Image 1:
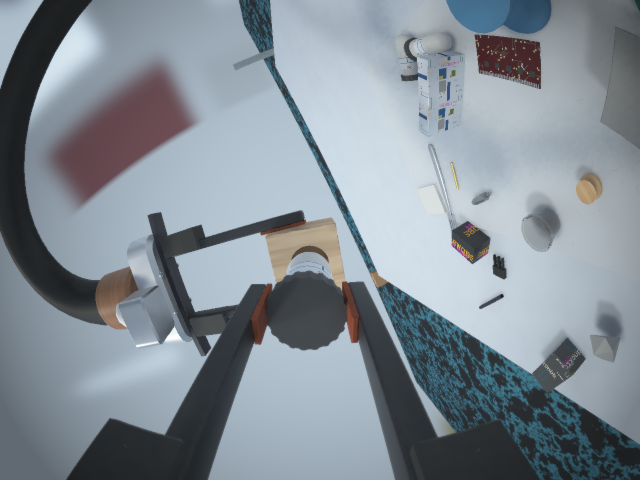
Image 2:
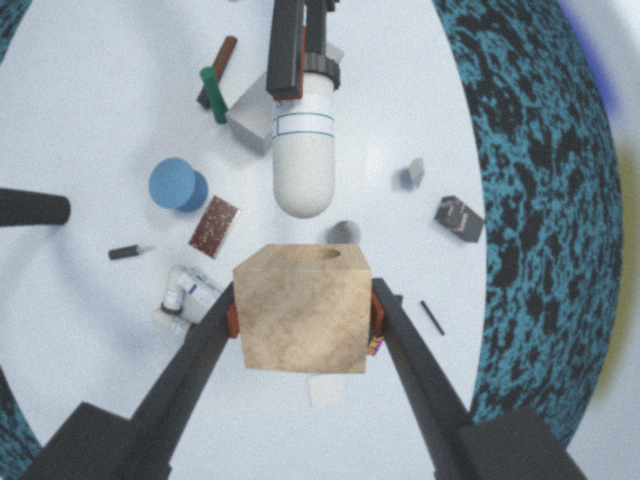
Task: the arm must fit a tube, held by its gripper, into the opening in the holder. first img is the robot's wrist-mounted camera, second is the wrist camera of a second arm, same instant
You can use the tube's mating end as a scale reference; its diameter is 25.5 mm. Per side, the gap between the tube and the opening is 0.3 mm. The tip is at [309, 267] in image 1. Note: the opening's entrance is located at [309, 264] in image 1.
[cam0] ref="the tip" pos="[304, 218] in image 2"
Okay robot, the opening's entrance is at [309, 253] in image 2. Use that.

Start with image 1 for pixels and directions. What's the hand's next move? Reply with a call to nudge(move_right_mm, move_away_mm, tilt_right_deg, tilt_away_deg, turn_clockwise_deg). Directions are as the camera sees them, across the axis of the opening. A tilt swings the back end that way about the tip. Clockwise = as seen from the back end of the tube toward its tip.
nudge(0.2, 2.0, 0, 0, 0)
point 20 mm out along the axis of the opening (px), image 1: [309, 273]
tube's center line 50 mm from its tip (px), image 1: [307, 299]
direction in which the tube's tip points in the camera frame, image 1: [-0.02, -0.18, 0.98]
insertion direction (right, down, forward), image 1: [-0.02, -0.18, 0.98]
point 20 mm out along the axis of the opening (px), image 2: [308, 205]
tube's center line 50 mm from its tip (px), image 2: [303, 102]
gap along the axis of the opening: 14.7 mm
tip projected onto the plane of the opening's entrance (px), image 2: [305, 253]
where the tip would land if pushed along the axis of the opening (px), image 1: [309, 261]
